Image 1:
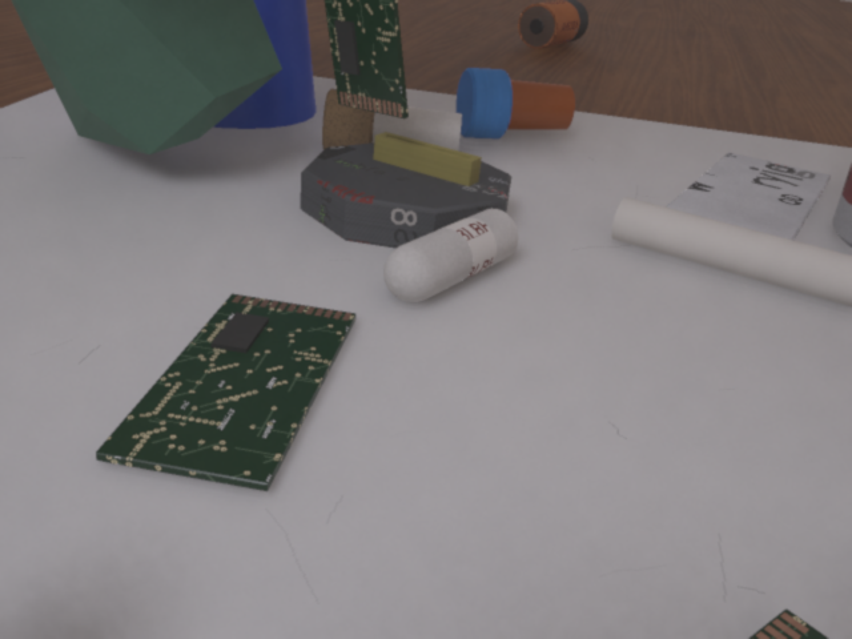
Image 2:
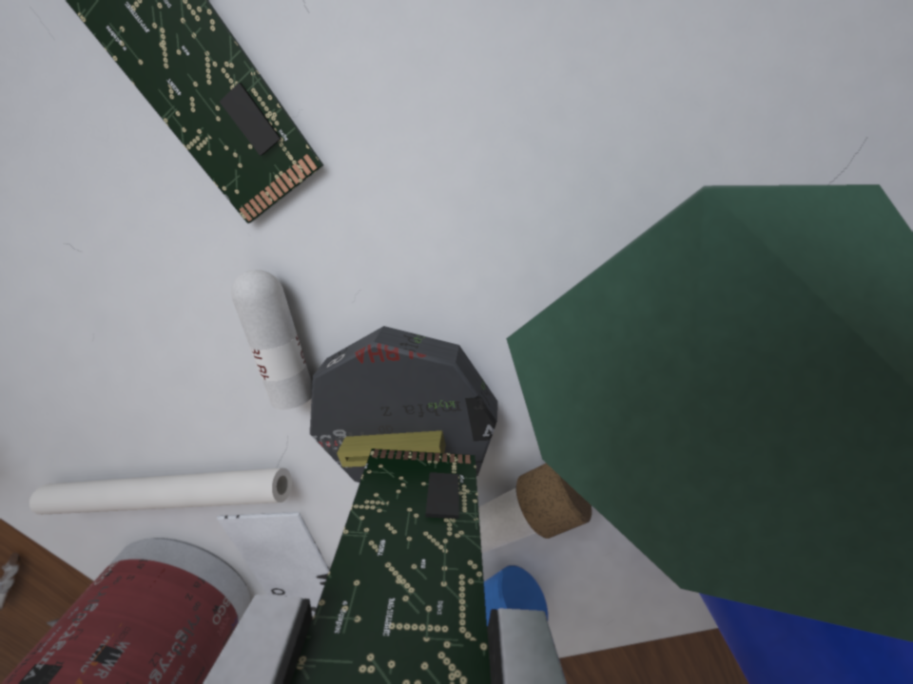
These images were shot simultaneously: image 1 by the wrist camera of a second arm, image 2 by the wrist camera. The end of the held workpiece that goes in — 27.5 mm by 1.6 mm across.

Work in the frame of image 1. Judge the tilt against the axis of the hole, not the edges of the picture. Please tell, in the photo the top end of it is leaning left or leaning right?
left

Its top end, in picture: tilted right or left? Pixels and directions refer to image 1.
left

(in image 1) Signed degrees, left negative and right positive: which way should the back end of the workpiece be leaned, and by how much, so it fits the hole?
+11°

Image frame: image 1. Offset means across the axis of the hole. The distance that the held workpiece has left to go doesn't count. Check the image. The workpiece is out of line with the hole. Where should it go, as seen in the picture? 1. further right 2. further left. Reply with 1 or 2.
1

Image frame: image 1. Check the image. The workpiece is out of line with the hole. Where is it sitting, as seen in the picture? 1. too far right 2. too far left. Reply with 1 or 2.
2

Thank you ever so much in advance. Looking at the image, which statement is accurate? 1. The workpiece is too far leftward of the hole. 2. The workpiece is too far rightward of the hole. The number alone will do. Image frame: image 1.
1

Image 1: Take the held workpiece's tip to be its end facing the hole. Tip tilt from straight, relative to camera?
3° away from the camera.

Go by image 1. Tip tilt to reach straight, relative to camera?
3° toward the camera.

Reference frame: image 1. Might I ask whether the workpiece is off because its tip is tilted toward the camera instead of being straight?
No
